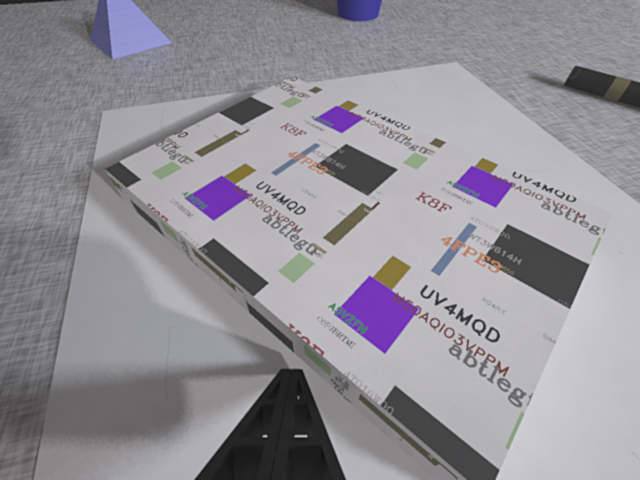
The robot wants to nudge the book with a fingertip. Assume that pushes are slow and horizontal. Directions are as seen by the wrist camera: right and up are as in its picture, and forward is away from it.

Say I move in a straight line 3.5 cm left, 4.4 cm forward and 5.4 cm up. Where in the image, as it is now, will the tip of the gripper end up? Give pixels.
[230, 236]

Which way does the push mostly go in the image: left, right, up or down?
up

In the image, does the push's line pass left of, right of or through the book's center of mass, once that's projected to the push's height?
Left of it

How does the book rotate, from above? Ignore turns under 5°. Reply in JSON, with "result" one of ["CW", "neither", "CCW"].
{"result": "CW"}
